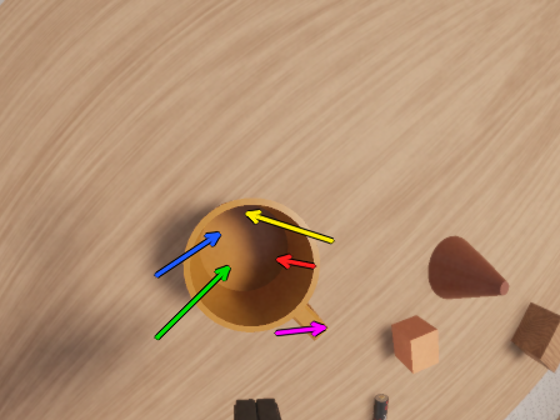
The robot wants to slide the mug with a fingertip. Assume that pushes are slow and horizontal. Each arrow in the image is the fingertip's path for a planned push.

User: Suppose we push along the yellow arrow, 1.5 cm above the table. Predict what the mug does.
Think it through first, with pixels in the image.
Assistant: The push goes from [331, 240] to [248, 213].
In the image, it goes mostly left.
The center of mass is at [253, 260]. Projected to the push's height, it's at [251, 256].
The push's line passes above the center of mass.
Pushing left, above the center of mass, turns it counterclockwise.
Answer: It slides, and turns counterclockwise by about 45° (seen from above).
